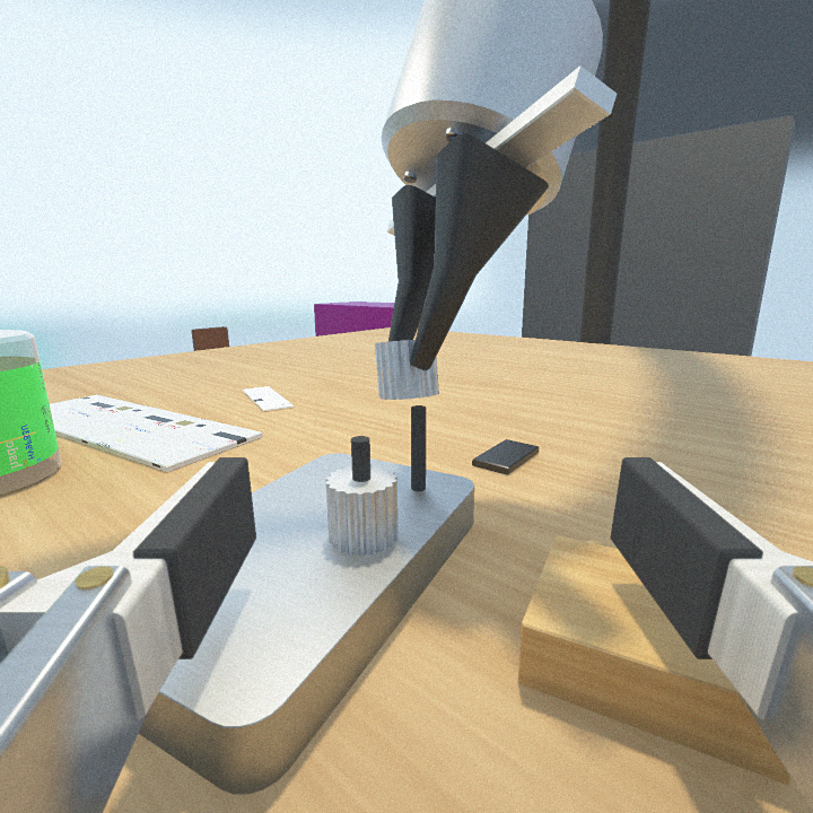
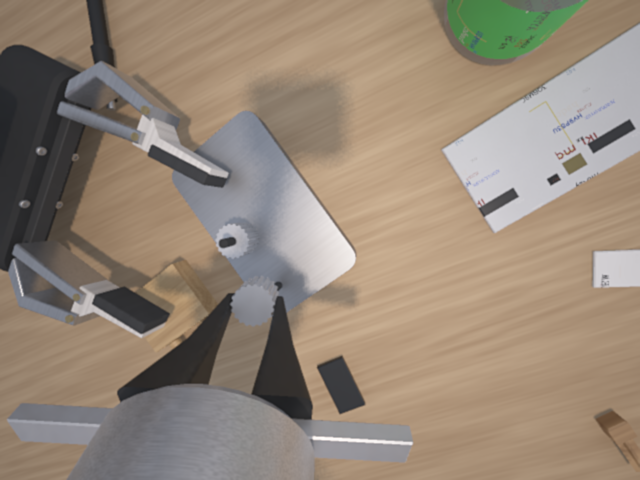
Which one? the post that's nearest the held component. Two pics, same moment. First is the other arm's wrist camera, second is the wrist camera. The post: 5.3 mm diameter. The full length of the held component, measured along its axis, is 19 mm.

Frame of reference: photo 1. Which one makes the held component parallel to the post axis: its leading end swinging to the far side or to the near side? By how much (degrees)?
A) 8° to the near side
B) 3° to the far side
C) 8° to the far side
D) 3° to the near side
C

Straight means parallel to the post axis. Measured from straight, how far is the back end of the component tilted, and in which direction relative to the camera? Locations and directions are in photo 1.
8°, away from the camera

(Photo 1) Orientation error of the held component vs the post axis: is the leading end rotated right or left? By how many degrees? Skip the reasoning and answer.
4° right

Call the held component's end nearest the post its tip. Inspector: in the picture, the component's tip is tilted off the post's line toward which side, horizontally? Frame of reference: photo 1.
Right

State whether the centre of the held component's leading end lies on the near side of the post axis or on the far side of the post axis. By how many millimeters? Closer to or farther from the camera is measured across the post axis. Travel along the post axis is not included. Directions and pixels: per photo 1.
2 mm to the near side

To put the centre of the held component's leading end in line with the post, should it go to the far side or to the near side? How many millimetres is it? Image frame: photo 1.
2 mm to the far side
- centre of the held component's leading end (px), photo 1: (409, 395)
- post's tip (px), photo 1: (418, 407)
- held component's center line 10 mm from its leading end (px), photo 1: (407, 366)
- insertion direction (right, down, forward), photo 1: [0.01, 0.96, 0.26]
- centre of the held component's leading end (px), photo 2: (259, 294)
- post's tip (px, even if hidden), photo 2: (262, 299)
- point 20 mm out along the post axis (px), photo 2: (249, 310)
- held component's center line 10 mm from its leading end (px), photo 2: (256, 300)
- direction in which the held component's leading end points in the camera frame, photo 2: [-0.01, -0.10, 0.99]
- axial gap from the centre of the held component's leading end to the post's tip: 5 mm
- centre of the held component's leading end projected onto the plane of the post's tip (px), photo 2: (262, 292)
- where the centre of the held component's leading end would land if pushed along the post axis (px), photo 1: (409, 408)
